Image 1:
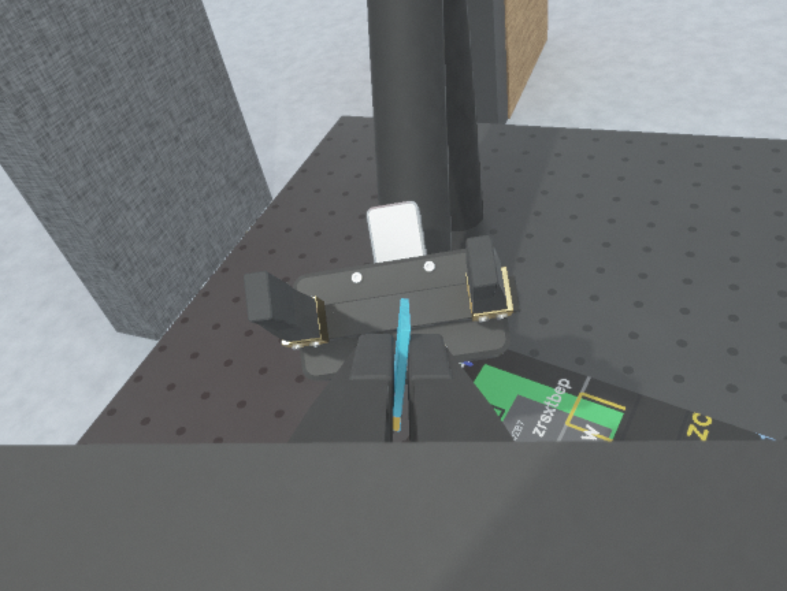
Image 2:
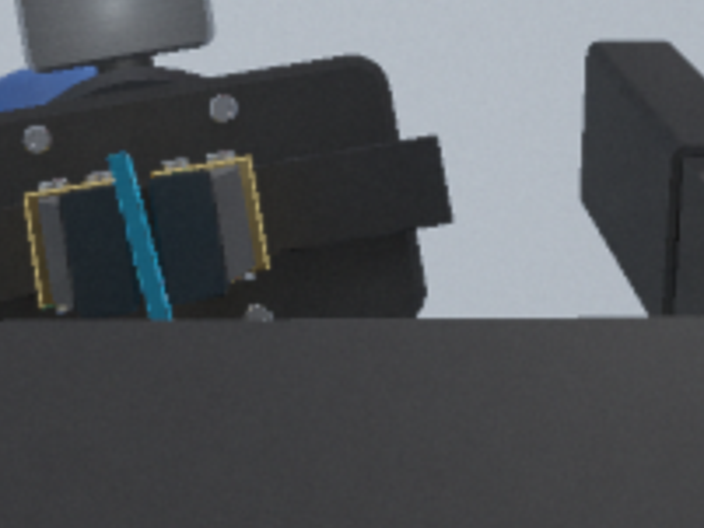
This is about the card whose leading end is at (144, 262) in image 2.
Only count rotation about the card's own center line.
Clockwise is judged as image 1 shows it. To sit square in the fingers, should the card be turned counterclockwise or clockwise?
Counterclockwise
